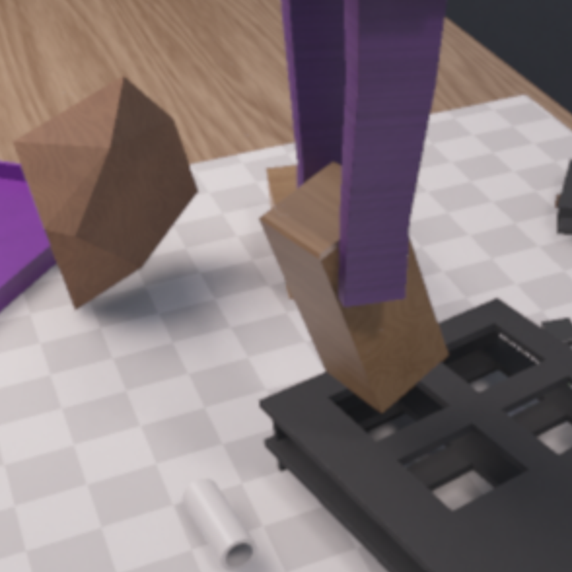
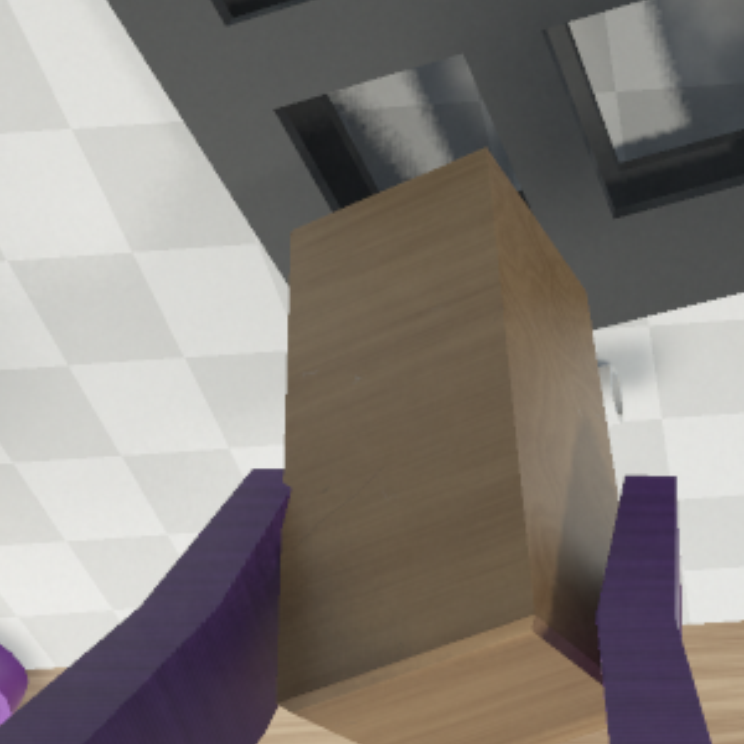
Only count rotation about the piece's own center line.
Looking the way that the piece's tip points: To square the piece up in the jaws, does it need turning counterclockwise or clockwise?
clockwise

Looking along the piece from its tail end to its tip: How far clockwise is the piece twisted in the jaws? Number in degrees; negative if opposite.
-18

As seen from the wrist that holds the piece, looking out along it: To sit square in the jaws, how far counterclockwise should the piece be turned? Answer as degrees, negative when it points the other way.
-18
